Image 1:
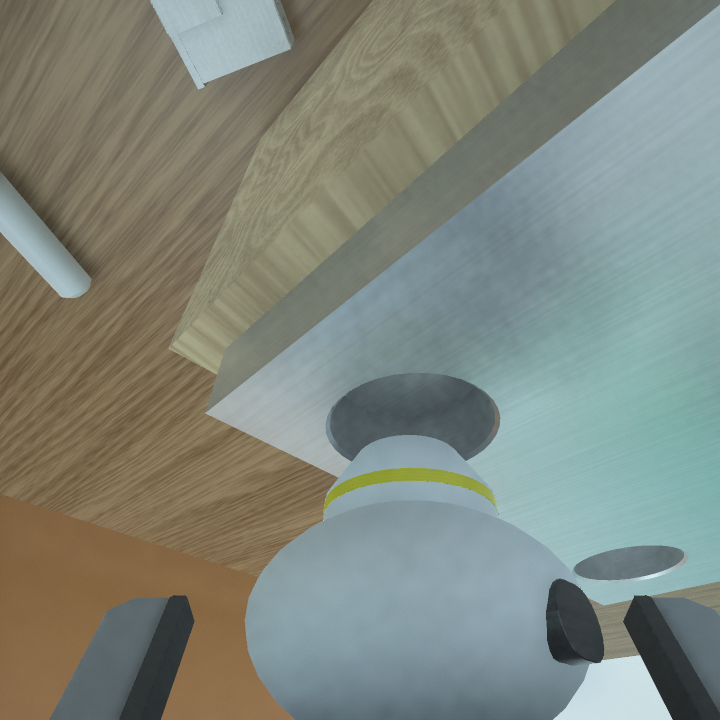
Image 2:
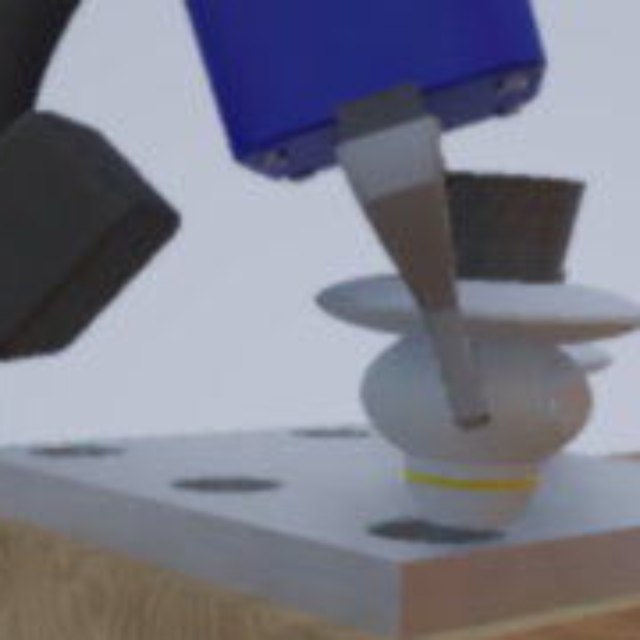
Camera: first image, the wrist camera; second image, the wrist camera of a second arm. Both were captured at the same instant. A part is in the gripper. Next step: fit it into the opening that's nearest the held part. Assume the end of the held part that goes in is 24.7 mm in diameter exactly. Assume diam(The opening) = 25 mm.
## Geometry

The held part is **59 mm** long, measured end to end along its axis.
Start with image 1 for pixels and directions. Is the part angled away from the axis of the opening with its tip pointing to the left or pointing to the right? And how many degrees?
Right, 1°
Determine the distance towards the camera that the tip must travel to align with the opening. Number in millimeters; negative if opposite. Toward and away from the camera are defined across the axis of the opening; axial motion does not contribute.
6
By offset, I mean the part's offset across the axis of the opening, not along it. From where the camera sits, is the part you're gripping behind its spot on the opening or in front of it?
Behind
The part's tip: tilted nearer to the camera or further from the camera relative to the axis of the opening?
Nearer
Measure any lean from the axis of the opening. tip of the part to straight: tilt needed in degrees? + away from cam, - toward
+2°
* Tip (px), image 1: (407, 462)
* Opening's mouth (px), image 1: (412, 430)
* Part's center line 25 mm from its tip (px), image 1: (415, 650)
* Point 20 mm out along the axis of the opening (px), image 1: (423, 569)
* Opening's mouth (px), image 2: (436, 529)
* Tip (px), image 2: (469, 519)
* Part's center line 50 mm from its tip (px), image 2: (486, 234)
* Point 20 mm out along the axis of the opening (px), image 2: (439, 419)
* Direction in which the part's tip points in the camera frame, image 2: [-0.05, 0.97, 0.23]
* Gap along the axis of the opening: 2 mm
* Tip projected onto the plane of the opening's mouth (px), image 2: (468, 531)
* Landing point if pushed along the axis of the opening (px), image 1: (406, 451)
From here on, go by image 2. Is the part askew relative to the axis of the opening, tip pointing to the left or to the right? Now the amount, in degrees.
Left, 2°
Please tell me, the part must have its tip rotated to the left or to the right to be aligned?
To the right.
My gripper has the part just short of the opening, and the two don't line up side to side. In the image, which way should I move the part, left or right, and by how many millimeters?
Left, 6 mm
